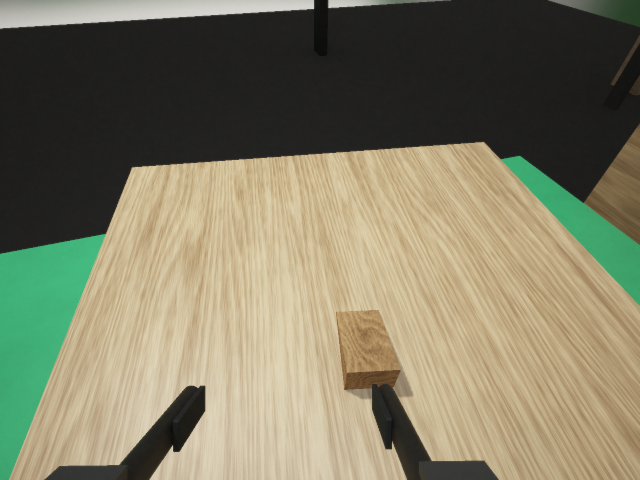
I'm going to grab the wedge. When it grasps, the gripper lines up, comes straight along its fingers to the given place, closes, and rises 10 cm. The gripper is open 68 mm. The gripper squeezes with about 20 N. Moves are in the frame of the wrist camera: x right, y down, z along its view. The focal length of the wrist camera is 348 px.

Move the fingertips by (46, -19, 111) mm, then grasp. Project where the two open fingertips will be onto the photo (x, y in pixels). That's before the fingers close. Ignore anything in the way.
(319, 302) and (412, 301)

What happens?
The fingers miss it, and close on air.

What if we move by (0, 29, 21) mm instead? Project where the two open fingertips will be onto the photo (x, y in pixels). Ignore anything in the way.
(220, 440) and (365, 439)

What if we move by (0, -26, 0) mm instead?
(205, 334) and (371, 333)

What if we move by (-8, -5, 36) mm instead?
(213, 356) and (345, 356)

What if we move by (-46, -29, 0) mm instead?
(93, 327) and (260, 326)
